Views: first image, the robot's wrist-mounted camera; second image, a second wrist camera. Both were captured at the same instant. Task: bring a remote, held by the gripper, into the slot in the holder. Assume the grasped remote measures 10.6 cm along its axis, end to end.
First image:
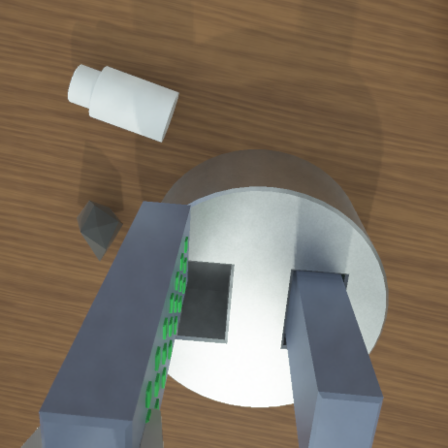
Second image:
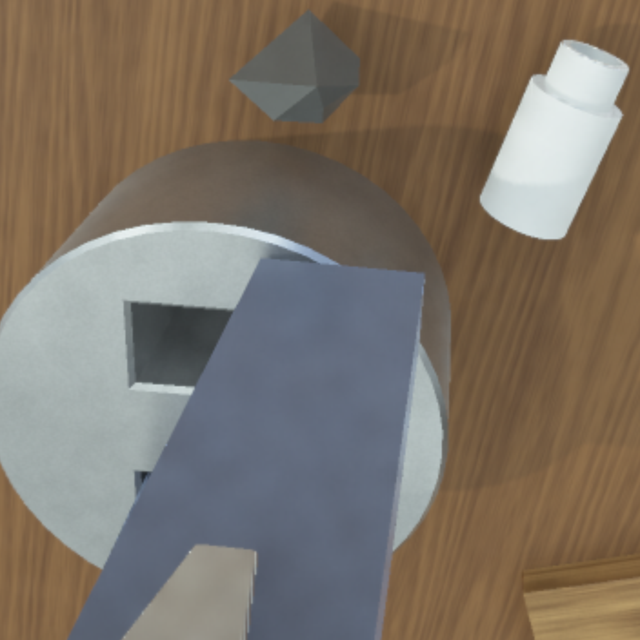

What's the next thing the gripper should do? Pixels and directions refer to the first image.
Move the remote 20 mm to the right and 26 mm away from the viewer. Then guide it straight in.
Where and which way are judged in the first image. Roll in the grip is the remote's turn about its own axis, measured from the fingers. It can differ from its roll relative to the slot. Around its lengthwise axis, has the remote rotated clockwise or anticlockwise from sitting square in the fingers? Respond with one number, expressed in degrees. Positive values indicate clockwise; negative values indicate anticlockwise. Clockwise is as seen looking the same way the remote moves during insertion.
0
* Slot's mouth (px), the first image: [203, 303]
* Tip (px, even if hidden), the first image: [166, 241]
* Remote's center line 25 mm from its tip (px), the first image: [155, 274]
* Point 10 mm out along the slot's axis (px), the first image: [201, 317]
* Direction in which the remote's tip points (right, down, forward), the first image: [0.07, -0.38, 0.92]
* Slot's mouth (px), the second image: [214, 353]
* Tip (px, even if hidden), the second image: [341, 301]
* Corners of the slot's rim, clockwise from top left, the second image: [128, 305], [298, 319], [296, 399], [133, 385]
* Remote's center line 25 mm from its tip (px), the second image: [322, 364]
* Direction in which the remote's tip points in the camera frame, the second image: [0.07, -0.38, 0.92]
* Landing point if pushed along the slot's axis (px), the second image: [342, 299]
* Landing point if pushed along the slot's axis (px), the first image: [166, 240]
